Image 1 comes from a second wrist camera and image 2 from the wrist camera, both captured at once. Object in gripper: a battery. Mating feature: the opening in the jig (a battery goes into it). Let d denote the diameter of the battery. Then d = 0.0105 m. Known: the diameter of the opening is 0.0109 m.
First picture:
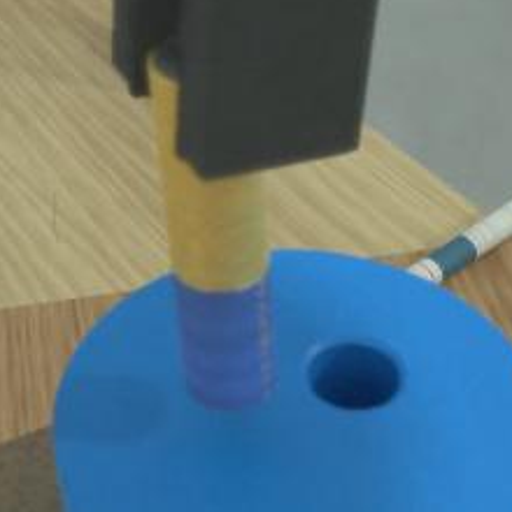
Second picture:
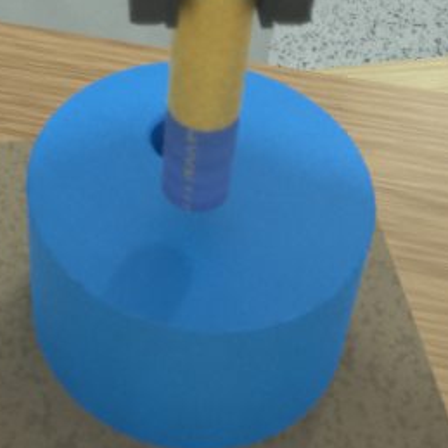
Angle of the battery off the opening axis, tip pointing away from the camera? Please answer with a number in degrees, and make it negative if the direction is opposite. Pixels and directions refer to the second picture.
1
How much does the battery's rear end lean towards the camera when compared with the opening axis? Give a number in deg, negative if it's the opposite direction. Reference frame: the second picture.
1
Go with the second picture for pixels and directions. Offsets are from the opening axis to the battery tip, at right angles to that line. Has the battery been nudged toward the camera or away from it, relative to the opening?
Toward it
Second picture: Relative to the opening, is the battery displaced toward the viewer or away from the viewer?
Toward the viewer
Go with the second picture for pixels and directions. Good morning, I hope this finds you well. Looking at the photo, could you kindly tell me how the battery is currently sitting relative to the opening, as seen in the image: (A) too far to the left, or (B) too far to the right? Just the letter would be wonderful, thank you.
B
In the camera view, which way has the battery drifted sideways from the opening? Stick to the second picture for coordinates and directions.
To the right
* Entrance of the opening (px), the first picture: (353, 371)
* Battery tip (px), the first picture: (230, 379)
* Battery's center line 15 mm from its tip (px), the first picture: (221, 280)
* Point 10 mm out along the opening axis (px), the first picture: (353, 308)
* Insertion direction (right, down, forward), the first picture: [0.11, 0.85, 0.52]
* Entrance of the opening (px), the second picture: (182, 136)
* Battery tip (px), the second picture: (195, 186)
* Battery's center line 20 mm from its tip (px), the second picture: (204, 94)
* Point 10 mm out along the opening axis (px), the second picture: (185, 94)
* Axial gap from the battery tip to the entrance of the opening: 5.8 mm
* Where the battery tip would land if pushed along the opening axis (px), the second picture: (192, 211)
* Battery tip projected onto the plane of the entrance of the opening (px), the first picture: (232, 415)
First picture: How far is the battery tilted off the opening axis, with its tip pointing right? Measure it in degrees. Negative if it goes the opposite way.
1
